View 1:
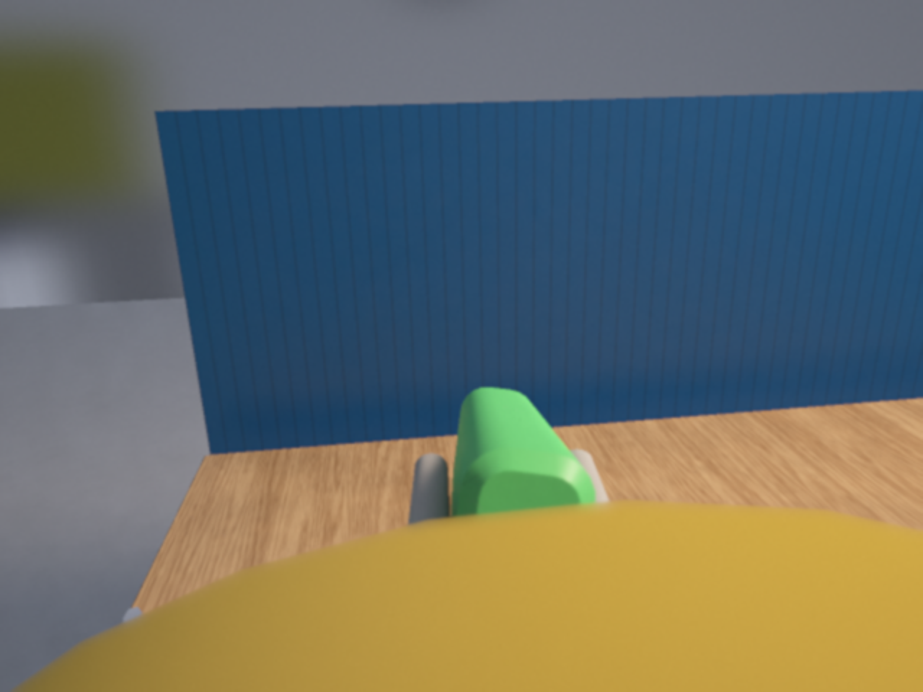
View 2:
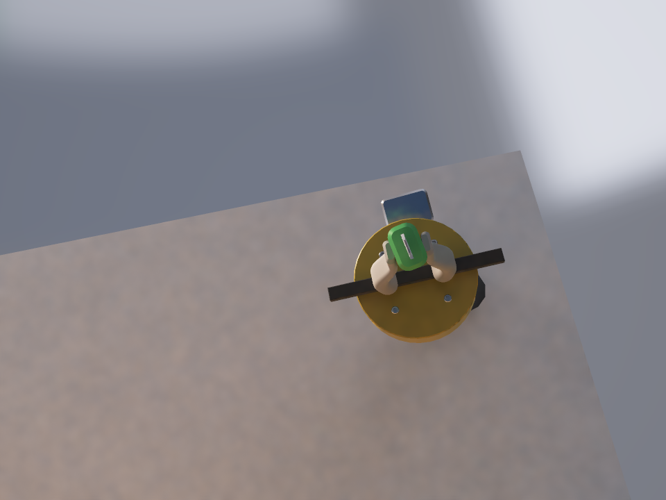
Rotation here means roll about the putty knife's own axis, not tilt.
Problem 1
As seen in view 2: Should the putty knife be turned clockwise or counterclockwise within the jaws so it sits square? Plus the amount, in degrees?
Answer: 9 degrees clockwise
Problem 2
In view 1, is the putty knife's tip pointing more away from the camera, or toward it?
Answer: away
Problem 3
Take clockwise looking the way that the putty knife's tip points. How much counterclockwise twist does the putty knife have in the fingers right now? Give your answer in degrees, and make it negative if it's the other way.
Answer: -9
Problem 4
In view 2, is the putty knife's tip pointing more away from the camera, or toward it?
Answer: toward
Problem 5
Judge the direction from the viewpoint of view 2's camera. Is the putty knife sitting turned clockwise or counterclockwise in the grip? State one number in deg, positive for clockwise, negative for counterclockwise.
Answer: -9
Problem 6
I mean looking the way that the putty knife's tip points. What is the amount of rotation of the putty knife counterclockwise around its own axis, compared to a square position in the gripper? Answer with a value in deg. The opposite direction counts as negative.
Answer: -9
